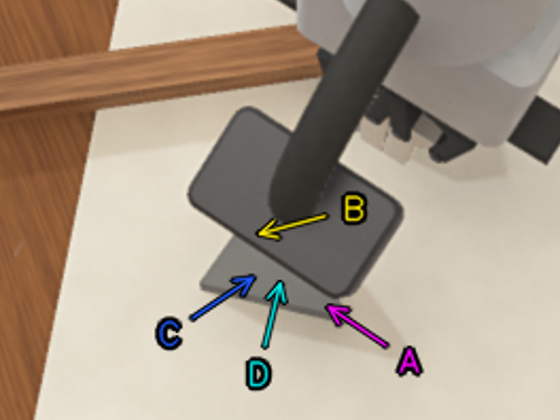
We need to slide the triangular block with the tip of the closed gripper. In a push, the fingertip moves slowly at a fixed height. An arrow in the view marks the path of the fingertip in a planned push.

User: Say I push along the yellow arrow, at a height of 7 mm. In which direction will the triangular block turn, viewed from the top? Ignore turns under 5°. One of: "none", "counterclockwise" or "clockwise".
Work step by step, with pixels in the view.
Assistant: The push goes from (325, 216) to (259, 233).
In the view, it goes mostly left.
The center of mass is at (271, 268).
The push's line passes above the center of mass.
Pushing left, above the center of mass, turns it counterclockwise.
Answer: counterclockwise
